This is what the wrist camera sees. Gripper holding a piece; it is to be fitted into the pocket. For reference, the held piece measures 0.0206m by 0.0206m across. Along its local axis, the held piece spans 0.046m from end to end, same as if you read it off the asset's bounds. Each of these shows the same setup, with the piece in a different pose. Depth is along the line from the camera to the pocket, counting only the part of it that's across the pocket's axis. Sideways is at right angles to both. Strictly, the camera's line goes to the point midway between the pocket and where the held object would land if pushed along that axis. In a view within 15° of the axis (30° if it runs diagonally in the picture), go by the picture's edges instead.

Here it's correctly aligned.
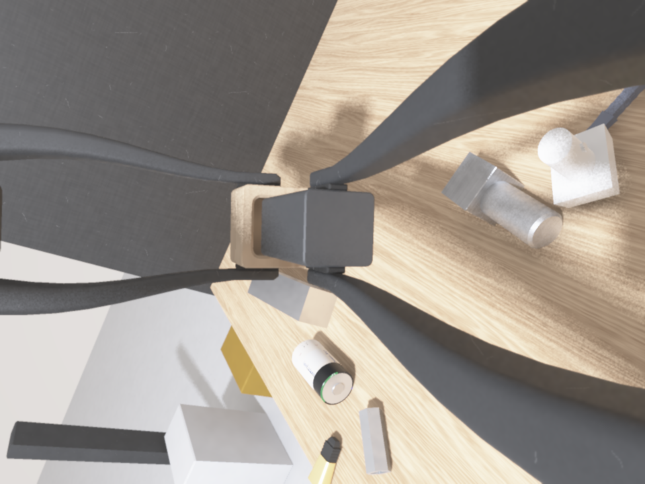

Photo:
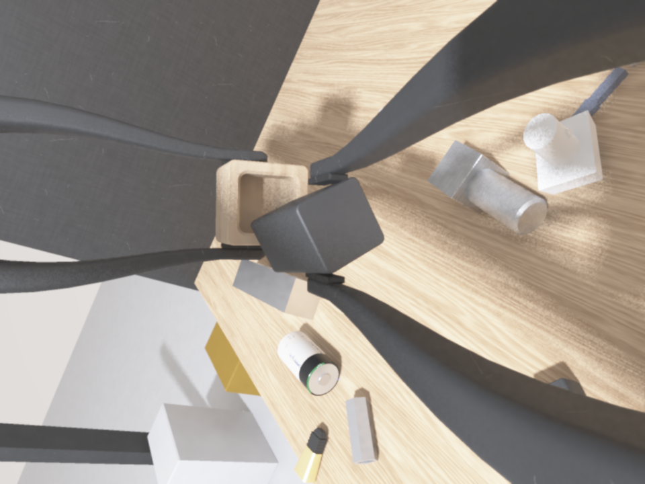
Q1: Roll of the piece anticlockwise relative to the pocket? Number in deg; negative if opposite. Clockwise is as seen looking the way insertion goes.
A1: 28.0

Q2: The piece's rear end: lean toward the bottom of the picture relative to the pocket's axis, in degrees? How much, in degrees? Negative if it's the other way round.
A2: -5.3

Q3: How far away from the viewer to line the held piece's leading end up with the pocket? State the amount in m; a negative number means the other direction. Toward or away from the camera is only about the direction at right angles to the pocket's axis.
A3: -0.0037

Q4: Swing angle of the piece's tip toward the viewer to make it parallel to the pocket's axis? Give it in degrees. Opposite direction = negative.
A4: -0.6
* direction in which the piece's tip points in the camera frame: [-0.40, 0.05, 0.91]
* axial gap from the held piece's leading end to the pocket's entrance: 0.0074 m

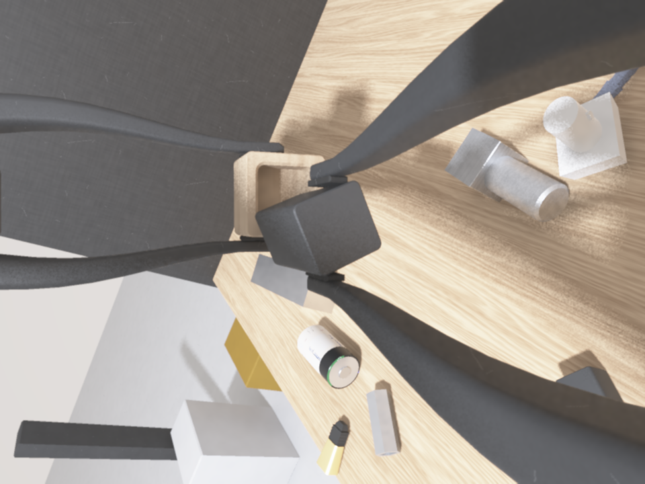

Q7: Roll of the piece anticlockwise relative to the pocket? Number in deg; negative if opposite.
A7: 23.0

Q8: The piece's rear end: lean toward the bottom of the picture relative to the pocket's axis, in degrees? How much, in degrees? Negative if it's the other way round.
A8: -1.2

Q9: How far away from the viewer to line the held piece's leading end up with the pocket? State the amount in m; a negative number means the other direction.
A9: 0.0016

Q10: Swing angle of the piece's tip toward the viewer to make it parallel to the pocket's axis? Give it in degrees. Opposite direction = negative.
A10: 0.6
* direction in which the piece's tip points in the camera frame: [-0.36, -0.02, 0.93]
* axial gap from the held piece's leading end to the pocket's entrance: 0.0045 m

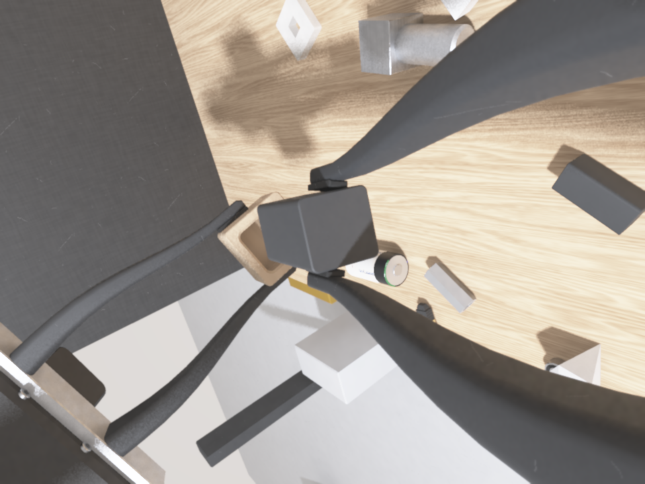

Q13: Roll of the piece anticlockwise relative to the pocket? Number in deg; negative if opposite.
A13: -27.4

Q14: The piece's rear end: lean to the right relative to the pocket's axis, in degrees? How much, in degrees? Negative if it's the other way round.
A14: 0.7

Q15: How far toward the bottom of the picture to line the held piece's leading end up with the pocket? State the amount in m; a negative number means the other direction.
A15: 0.0044

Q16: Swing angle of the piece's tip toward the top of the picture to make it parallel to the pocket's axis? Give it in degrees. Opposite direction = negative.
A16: -1.4
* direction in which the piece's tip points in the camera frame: [-0.37, -0.04, 0.93]

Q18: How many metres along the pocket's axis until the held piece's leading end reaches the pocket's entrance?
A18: Hard to tell when looking along the axis: about 0.0320 to 0.0530 m. A look from the side would help.

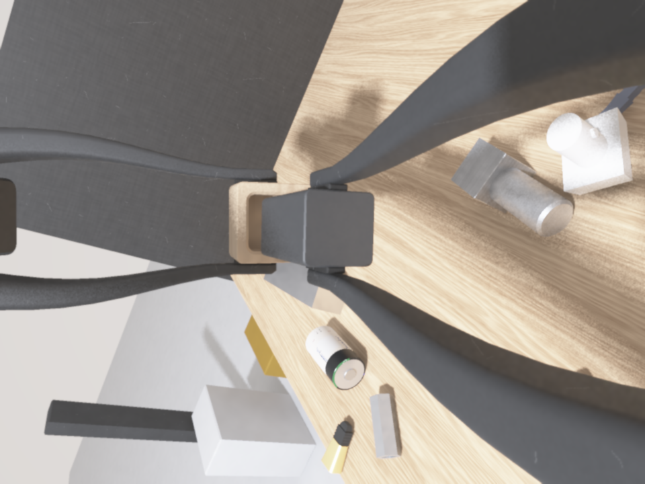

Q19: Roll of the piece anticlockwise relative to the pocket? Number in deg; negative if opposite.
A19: -1.4

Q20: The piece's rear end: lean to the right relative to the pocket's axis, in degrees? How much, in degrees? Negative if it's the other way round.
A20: 3.0

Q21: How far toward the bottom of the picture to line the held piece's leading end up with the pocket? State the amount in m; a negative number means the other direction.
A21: -0.0012

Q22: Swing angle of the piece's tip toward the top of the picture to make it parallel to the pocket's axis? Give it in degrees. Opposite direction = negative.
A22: 1.8
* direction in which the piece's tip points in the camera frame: [-0.37, -0.04, 0.93]

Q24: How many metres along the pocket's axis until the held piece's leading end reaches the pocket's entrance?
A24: Hard to tell when looking along the axis: about 0.0080 to 0.0270 m. A look from the side would help.

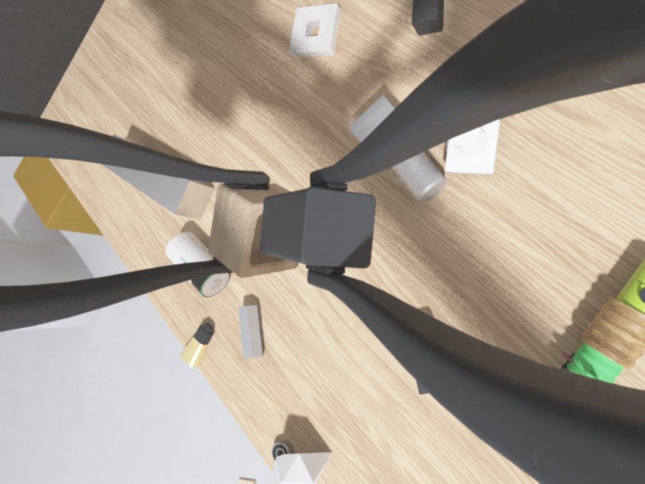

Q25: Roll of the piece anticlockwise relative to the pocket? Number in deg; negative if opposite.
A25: -4.5

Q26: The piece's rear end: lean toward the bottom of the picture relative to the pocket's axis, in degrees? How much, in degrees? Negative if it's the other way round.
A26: -7.7

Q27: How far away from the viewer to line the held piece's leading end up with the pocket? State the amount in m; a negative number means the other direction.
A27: 0.0104

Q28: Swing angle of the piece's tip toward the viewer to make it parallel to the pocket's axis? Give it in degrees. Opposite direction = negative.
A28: 31.8
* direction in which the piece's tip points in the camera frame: [-0.37, -0.04, 0.93]
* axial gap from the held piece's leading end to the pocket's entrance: 0.0118 m
